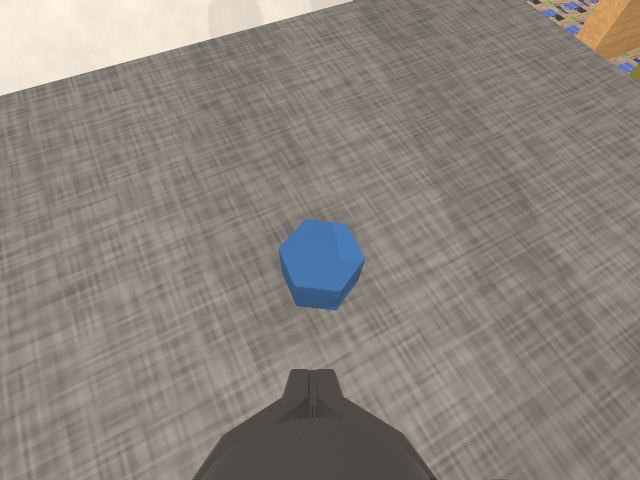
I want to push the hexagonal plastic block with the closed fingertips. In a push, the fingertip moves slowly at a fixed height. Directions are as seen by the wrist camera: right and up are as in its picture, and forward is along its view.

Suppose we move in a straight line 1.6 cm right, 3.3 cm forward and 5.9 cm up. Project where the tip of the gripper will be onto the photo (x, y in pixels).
(342, 251)

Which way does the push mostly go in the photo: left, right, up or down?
up

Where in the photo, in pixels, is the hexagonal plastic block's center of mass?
(320, 265)

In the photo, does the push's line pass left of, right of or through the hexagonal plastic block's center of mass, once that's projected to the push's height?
Right of it

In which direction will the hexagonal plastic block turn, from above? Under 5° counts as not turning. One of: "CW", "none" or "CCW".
CCW

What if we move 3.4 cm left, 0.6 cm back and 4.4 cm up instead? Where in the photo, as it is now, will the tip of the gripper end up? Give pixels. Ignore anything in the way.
(234, 288)

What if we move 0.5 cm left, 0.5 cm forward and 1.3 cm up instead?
(300, 352)

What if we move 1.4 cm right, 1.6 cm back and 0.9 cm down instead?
(346, 423)

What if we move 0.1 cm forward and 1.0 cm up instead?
(312, 362)
